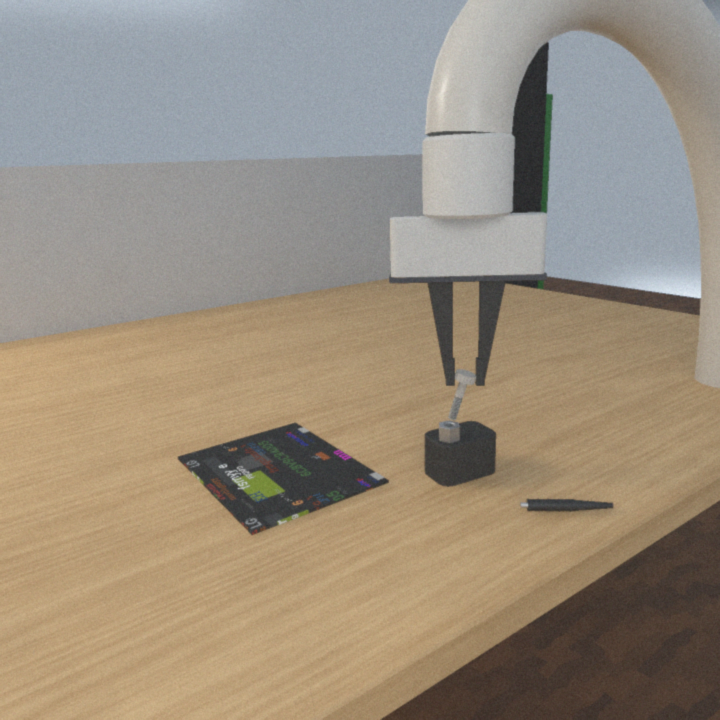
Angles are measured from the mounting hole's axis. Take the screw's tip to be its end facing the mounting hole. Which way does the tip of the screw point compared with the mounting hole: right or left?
Left
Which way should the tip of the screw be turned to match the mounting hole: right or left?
Right
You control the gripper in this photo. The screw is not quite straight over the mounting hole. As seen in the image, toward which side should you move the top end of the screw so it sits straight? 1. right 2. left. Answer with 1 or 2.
2
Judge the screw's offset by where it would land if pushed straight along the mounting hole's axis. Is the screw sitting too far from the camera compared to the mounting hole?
Yes
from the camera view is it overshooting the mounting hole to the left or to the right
to the right
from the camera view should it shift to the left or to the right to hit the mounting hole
to the left
